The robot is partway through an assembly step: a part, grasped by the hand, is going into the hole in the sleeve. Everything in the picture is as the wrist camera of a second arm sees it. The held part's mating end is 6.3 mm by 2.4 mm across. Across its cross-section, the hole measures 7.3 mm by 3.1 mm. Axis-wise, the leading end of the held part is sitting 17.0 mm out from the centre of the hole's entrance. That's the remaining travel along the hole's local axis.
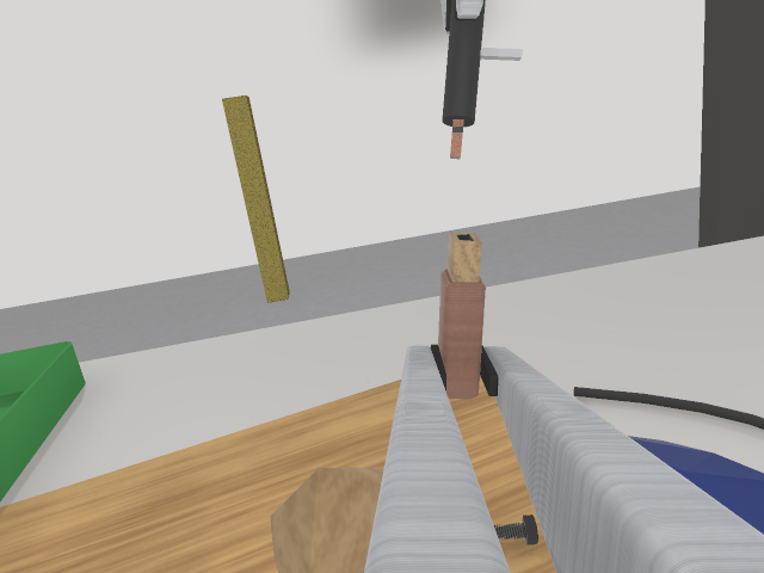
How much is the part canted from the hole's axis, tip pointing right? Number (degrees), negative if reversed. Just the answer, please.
-2

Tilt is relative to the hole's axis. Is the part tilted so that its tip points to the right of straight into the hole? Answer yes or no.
no

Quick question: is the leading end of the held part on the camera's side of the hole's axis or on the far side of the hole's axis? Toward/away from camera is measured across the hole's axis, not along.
Far side

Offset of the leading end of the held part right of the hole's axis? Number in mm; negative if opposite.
-3

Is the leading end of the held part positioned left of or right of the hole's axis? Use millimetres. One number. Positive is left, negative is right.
3

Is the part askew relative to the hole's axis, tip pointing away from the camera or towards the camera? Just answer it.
Towards

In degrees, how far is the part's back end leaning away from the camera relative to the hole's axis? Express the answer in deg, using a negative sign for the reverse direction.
11
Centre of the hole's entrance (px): (464, 237)
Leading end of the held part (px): (455, 157)
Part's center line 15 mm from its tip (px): (461, 89)
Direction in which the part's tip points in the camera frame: [-0.07, 0.99, 0.11]
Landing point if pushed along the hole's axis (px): (451, 230)
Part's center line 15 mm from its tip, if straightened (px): (458, 87)
